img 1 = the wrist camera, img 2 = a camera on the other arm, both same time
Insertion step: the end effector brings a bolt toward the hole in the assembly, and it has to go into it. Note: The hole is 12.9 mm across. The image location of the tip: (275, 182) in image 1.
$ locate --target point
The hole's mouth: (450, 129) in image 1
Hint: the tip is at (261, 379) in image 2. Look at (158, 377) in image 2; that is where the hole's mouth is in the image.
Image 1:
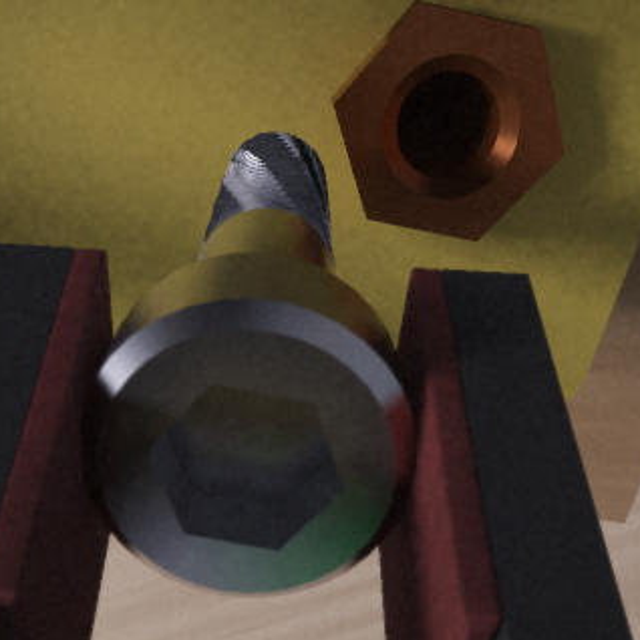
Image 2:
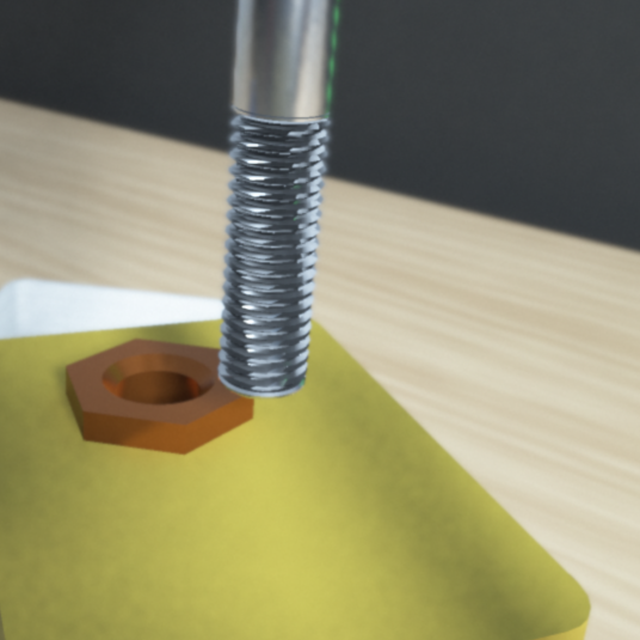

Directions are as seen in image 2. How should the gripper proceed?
Move the bolt 14.4 mm left and 16.4 mm to the far side. Then push it straight in.
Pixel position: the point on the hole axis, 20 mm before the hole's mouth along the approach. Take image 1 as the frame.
(480, 162)
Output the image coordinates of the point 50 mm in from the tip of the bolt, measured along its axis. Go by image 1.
(259, 337)
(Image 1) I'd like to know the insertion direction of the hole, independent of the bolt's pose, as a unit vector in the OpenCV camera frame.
[0.00, -0.49, 0.87]
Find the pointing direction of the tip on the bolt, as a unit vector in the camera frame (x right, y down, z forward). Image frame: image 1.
[0.03, -0.49, 0.87]
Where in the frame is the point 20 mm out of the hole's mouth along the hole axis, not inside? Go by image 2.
(161, 251)
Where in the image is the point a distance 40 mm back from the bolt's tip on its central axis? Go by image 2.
(284, 74)
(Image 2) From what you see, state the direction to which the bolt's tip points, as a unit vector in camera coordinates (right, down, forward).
[-0.07, 0.92, 0.38]
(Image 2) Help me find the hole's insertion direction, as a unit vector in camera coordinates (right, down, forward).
[-0.06, 0.93, 0.37]
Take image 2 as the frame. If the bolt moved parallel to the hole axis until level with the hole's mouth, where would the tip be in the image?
(258, 436)
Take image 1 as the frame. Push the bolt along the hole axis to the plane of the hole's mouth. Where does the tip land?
(275, 167)
